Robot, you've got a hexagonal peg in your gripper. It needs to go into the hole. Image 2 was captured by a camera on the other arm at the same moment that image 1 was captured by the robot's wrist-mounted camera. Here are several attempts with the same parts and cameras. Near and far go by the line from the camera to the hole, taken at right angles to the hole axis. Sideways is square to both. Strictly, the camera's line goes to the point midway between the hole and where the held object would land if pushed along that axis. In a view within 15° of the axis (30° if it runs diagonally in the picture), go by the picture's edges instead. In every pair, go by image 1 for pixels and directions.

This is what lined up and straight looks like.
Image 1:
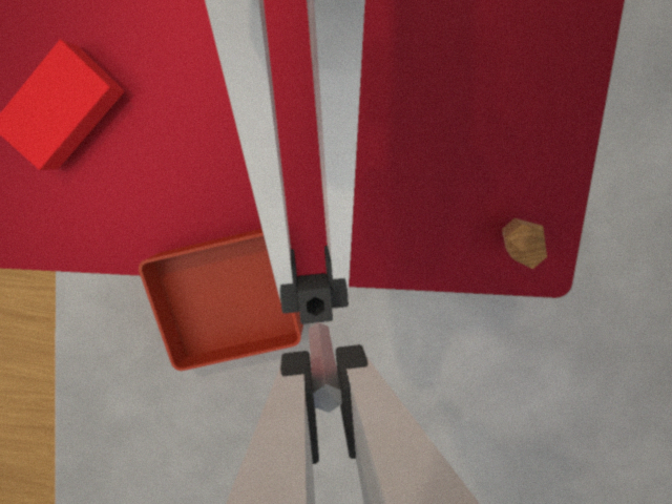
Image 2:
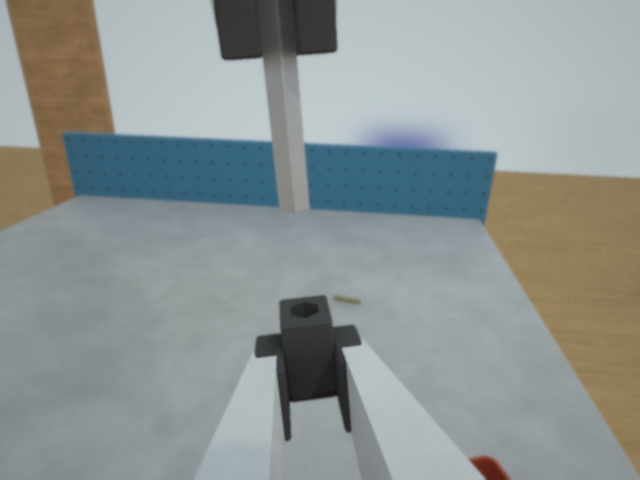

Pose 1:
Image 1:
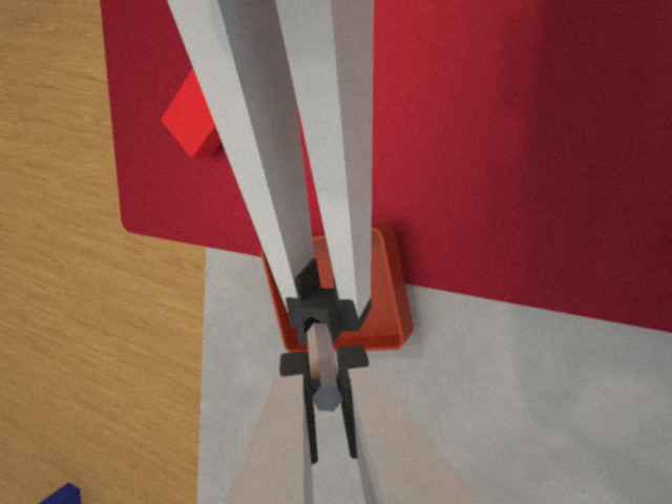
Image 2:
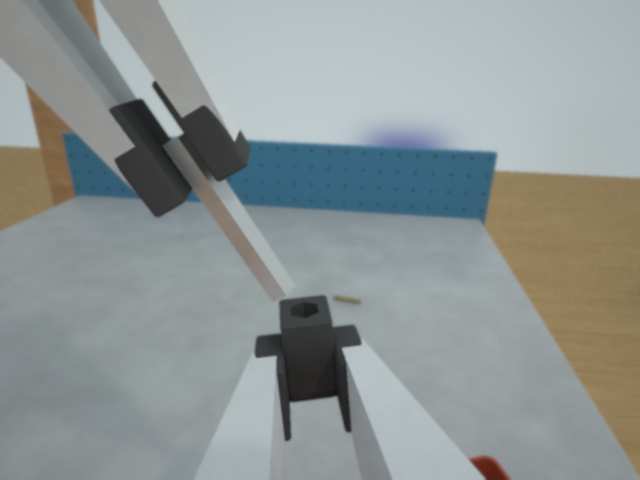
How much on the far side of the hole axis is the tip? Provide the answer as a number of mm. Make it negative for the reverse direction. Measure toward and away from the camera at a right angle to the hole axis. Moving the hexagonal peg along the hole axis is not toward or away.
-4.3
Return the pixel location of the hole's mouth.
x=312, y=327
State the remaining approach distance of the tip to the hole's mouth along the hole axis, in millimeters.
6.6 mm

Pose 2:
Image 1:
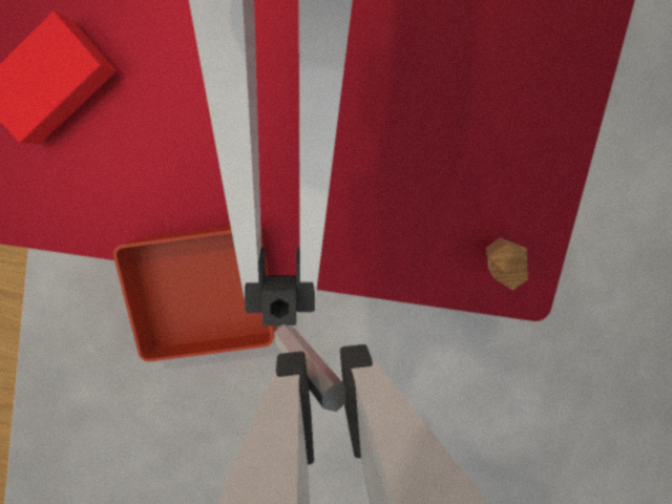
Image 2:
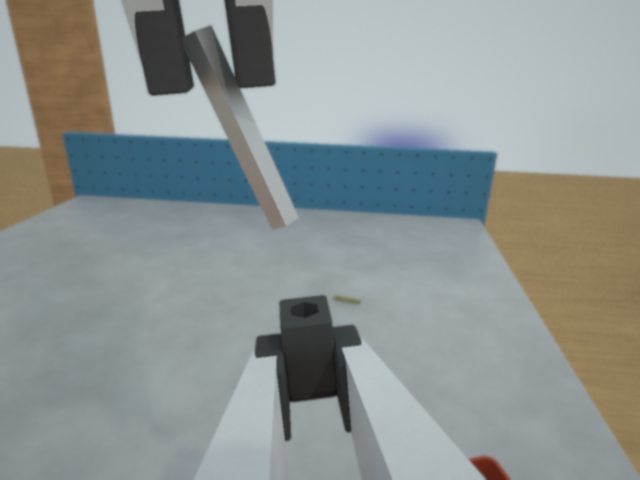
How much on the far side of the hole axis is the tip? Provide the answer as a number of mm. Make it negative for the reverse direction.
0.7
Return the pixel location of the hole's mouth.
x=279, y=308
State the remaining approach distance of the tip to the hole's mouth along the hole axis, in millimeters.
23.5 mm

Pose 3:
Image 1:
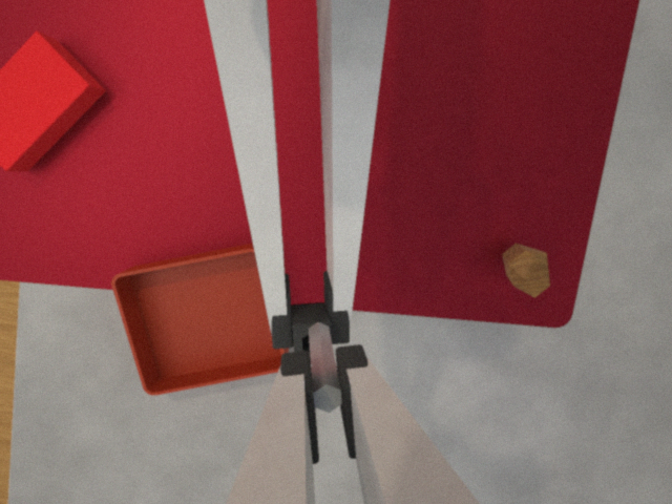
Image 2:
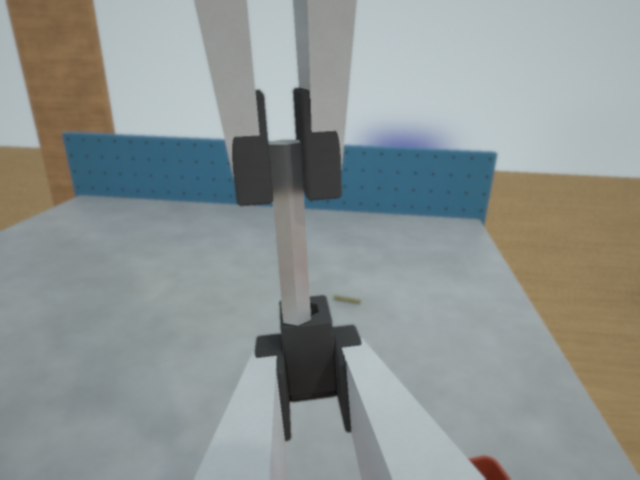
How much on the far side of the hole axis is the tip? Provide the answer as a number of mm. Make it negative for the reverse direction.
-3.2
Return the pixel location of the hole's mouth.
x=312, y=343
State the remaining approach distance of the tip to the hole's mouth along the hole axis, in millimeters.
0.3 mm

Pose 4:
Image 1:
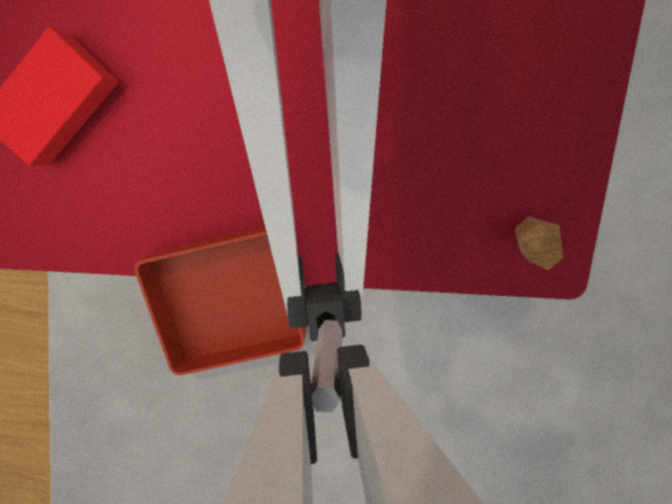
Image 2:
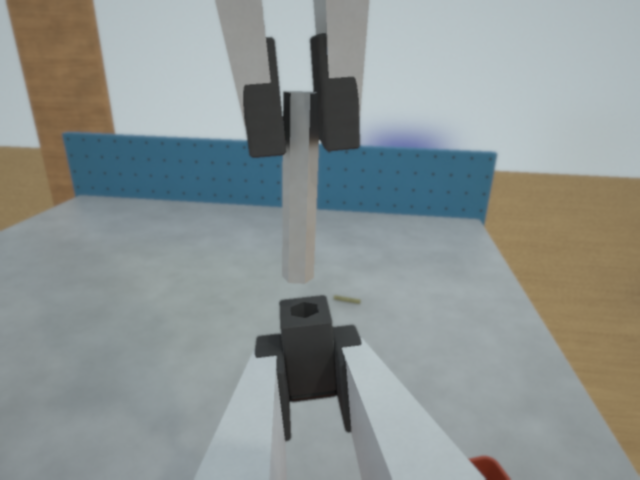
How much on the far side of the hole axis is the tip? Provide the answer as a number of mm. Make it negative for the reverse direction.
-0.9
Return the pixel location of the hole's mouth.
x=326, y=321
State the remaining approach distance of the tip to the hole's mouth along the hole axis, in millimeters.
9.7 mm

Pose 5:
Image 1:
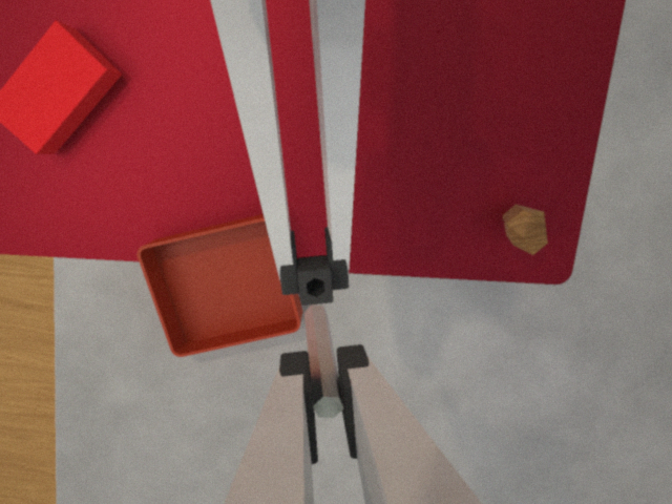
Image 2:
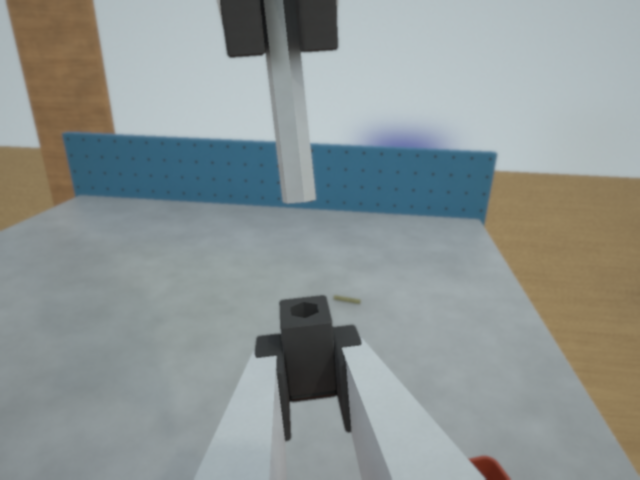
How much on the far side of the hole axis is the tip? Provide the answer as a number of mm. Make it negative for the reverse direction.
-0.3
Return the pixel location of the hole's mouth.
x=315, y=287
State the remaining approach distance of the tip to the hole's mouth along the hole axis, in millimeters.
28.3 mm
